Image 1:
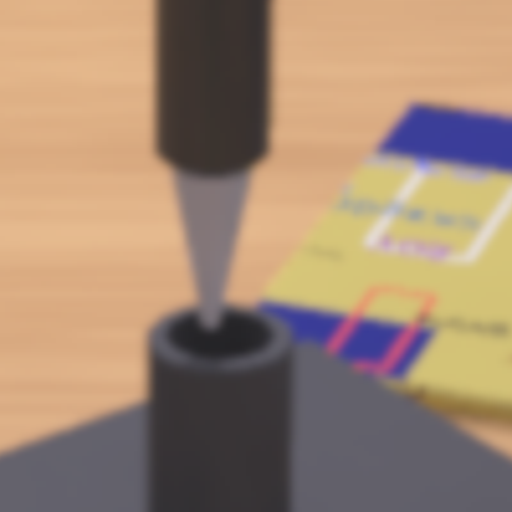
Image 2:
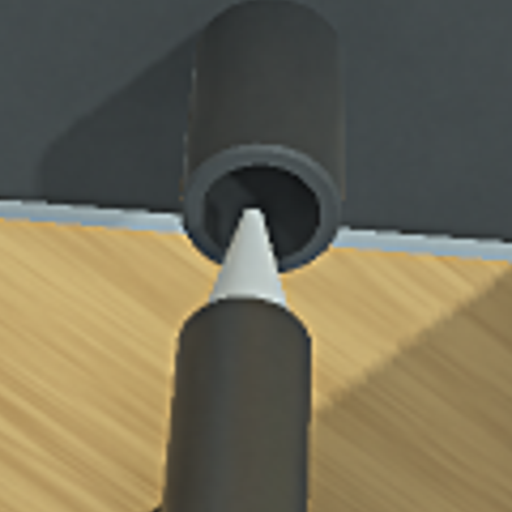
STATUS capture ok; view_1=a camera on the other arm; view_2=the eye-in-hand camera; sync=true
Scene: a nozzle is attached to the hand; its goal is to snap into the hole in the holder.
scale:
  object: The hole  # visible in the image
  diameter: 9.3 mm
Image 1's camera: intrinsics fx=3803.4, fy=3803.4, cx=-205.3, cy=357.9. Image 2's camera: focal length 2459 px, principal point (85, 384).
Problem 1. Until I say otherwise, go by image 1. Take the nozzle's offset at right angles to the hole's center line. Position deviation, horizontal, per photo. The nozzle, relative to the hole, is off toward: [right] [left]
Left
